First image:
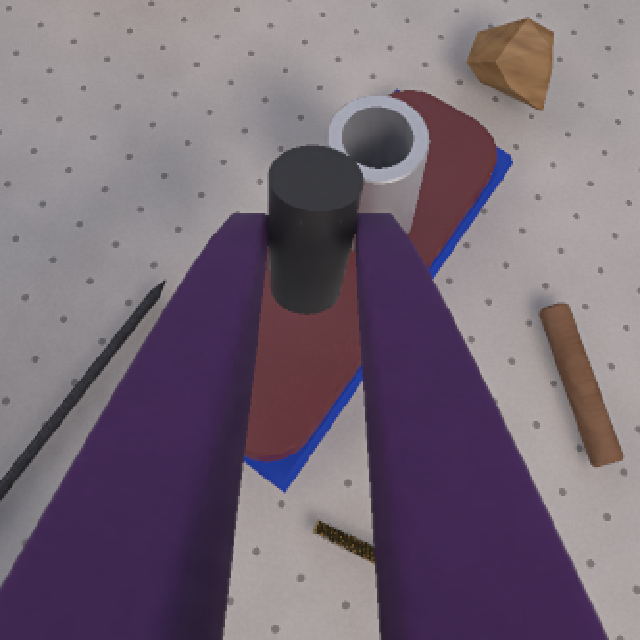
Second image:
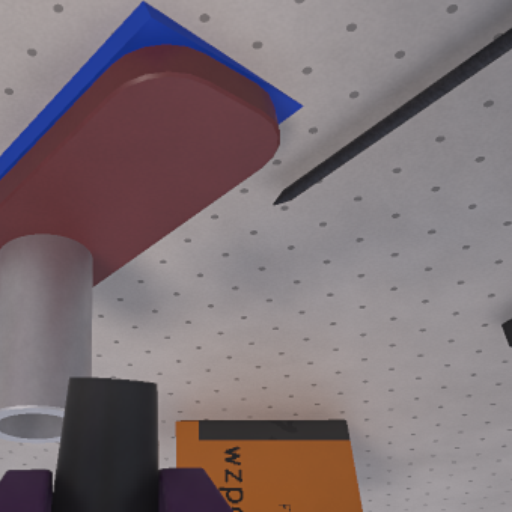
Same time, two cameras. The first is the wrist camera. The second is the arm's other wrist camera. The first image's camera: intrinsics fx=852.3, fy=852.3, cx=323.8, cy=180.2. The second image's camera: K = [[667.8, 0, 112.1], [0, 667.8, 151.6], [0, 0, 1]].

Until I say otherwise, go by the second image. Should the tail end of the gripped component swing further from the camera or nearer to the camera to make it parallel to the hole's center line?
nearer
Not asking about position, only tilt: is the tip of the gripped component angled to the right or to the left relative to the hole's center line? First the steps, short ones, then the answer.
Tip at [113, 380]
10 mm back along its center line: [108, 449]
If it were straight, that would be at [114, 447]
The difference has a component of 4.0 px to the left
At about 6.61 px/mm, that's 4.0 / 6.61 = 0.6 mm
Its tail end leans asin(0.6 / 10) = 3° that way, so its tip points to the right
Answer: right
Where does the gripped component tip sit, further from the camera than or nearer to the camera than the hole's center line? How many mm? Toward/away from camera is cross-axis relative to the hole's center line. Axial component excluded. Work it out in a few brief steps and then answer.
The second image: tip at [113, 380], hole at [35, 426]
The first image: tip at [305, 286], hole at [377, 137]
Let g be the gap along the axis, d the offset away from the second image's camera, and s the offset to the right in the second image
s ≈ 13.7 mm
In the second image it looks -7.0 mm out along the axis: 0.95 g + 0.3 d - 0.01 s = -7.0
In the first image it looks -30.9 mm out along the axis: 0.52 g + 0.85 d - 0.06 s = -30.9
Solving: g = 4.9 mm, d = -38.4 mm
Answer: nearer, 38.4 mm
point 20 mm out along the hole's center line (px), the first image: [383, 86]
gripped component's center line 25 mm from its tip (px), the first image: [314, 197]
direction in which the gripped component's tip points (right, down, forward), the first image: [-0.08, 0.72, 0.69]
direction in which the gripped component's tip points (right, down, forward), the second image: [0.07, -0.93, 0.37]
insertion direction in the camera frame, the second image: [-0.01, -0.77, 0.64]
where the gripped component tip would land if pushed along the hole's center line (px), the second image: [112, 351]
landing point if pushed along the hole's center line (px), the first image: [306, 294]
